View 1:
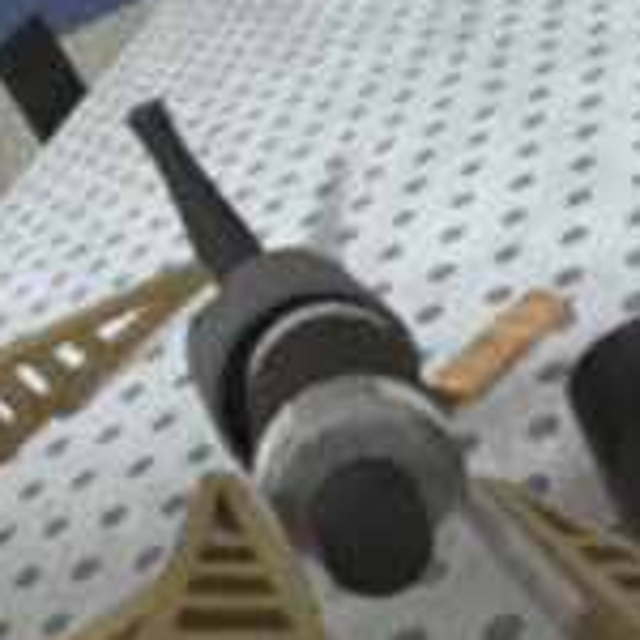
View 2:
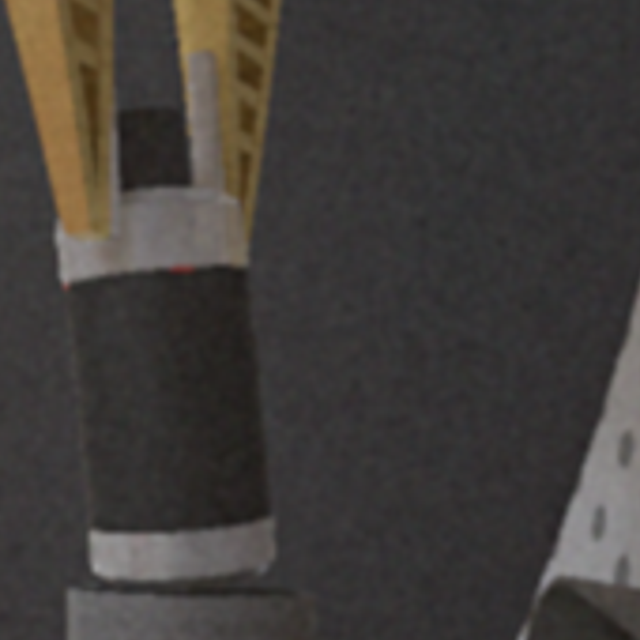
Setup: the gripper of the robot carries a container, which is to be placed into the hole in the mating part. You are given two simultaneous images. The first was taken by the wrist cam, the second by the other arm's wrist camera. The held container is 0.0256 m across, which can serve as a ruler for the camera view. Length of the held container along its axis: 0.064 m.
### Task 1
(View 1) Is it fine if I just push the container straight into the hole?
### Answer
No. Tilt the container's rear end 9.3 deg to the right, pivoting on its leading end. Then guide it straight in.
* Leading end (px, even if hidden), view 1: (330, 382)
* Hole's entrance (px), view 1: (318, 390)
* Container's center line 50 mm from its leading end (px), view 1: (364, 499)
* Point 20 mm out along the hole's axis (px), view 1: (350, 432)
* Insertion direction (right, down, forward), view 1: [-0.02, -0.28, 0.96]
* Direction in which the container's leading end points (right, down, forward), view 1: [0.15, -0.26, 0.95]
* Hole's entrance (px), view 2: (191, 590)
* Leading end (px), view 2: (185, 576)
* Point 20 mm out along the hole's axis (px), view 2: (192, 445)
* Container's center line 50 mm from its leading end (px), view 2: (148, 217)
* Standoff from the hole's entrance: 1.9 mm
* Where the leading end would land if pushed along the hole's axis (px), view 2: (184, 589)
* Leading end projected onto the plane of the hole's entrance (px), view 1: (327, 378)
